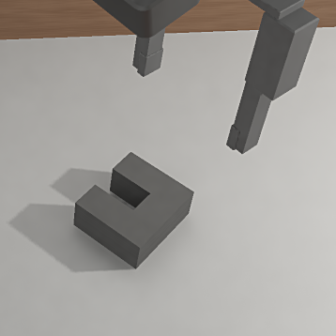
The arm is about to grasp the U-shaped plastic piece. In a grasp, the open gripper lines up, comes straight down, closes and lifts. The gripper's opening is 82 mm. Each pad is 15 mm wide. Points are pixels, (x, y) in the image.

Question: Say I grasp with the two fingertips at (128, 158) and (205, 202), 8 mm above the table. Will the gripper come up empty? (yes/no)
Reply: yes
